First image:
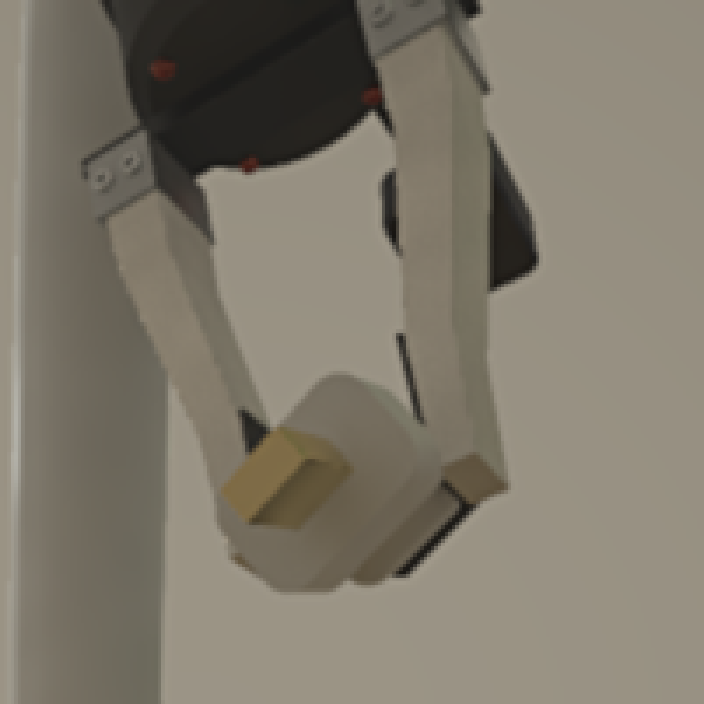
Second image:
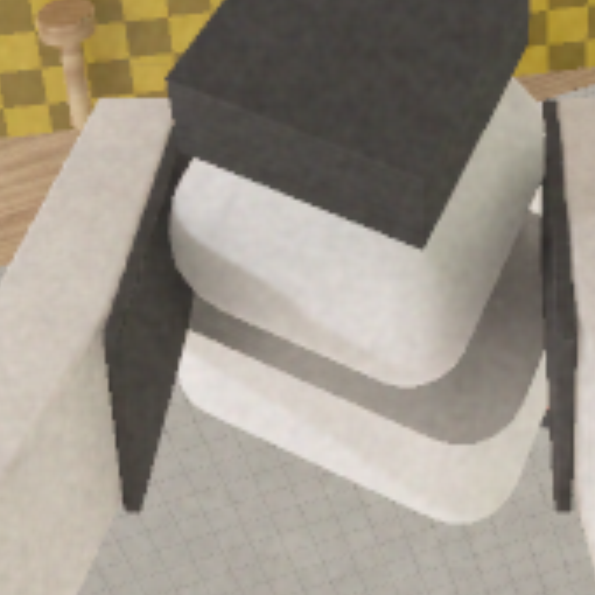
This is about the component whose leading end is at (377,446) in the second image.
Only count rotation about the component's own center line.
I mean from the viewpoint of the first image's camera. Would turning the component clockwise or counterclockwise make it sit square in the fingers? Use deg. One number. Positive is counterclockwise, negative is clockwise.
-23

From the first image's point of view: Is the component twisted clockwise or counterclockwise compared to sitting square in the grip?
counterclockwise

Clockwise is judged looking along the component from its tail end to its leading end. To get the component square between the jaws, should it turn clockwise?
no

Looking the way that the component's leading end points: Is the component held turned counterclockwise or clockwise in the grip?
clockwise
